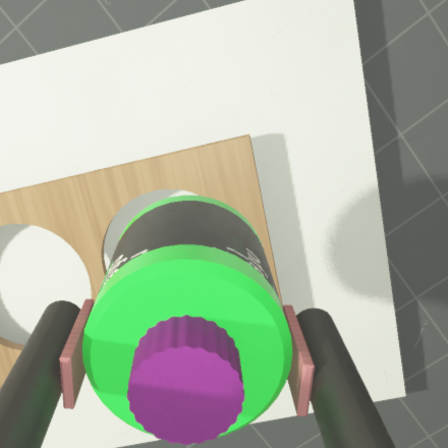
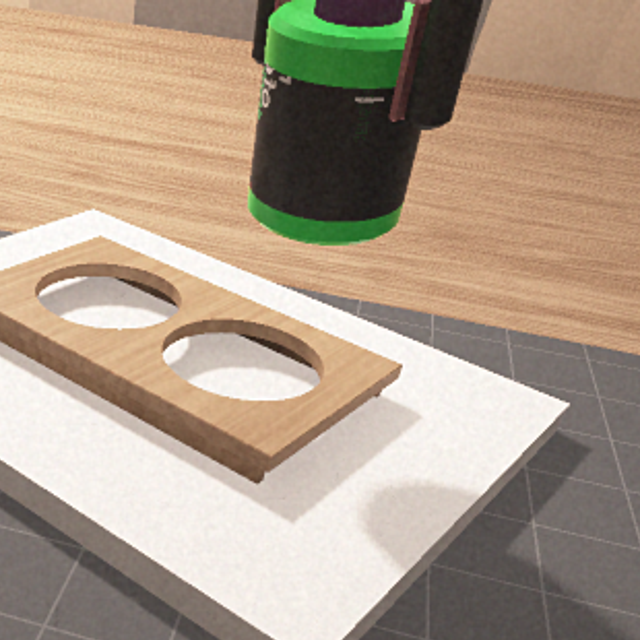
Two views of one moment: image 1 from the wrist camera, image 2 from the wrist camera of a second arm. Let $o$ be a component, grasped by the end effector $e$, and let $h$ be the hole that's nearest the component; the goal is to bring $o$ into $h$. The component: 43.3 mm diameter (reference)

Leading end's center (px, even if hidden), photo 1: (189, 265)
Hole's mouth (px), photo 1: (170, 258)
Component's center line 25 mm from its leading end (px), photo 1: (188, 303)
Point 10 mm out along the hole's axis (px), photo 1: (168, 265)
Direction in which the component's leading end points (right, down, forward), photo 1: [0.02, -0.39, 0.92]
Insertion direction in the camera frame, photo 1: [0.05, -0.29, 0.95]
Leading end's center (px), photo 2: (321, 214)
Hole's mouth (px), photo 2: (242, 356)
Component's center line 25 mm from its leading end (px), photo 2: (337, 125)
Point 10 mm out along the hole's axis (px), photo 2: (247, 329)
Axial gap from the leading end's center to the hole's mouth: 48.8 mm
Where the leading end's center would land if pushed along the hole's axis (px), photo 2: (286, 361)
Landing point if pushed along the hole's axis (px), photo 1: (194, 229)

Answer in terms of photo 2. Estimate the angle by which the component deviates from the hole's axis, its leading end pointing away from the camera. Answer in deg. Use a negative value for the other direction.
5.4

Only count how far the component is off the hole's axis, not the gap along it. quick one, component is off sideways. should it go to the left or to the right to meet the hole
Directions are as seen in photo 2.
to the left

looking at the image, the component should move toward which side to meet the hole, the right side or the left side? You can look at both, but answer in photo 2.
the left side

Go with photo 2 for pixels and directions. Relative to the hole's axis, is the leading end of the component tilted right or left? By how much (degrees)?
3.0 deg right

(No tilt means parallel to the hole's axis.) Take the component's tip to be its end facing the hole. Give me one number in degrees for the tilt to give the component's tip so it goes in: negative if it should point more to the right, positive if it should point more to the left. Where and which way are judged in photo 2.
+3.0°

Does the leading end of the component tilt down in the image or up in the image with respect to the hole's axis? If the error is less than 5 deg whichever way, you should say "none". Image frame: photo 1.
Up

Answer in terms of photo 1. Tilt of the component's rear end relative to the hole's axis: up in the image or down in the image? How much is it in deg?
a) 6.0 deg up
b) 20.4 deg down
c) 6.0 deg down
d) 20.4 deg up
c
